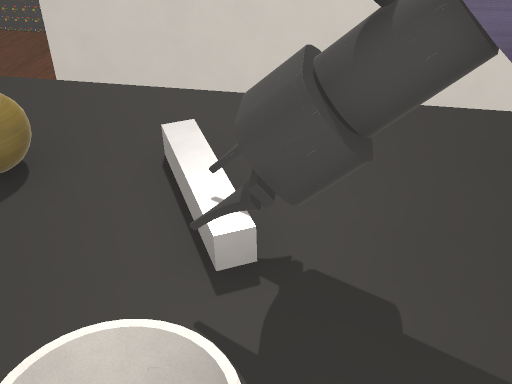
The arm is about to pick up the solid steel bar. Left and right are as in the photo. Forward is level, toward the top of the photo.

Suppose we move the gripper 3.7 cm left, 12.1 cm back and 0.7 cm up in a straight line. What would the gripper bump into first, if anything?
The mug
